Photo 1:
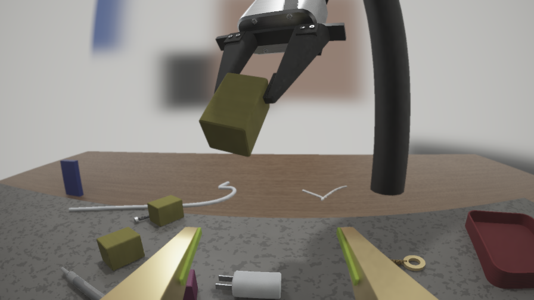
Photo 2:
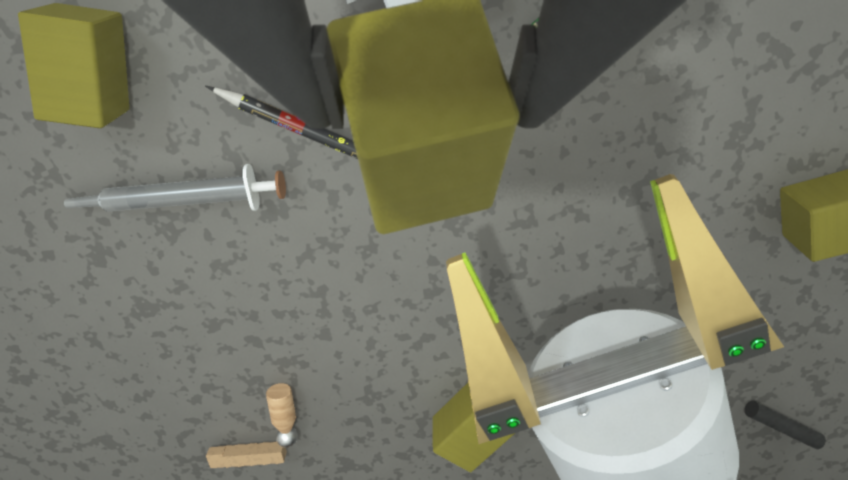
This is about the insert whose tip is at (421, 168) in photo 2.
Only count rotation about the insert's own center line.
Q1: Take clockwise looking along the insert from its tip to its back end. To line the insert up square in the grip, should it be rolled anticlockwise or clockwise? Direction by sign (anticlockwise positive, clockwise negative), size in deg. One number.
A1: 15
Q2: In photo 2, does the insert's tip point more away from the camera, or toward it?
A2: Away
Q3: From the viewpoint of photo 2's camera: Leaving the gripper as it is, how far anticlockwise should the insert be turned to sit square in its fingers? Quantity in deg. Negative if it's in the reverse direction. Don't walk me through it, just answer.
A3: -15
